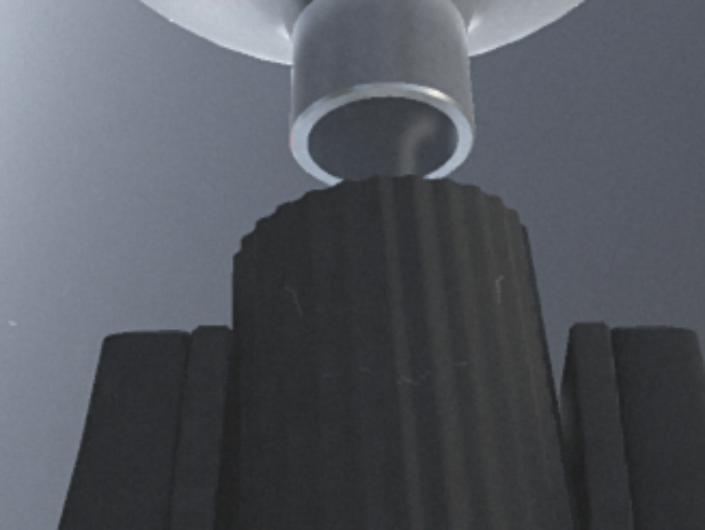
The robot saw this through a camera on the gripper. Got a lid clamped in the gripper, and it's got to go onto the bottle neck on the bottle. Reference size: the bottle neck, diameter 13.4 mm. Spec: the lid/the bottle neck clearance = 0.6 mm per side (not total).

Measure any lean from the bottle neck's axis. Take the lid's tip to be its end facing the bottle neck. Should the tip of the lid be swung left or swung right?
It should be swung right.

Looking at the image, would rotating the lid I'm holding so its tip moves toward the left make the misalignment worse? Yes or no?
Yes

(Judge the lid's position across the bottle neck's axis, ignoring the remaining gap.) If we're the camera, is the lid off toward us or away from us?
away from us

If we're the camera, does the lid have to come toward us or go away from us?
toward us
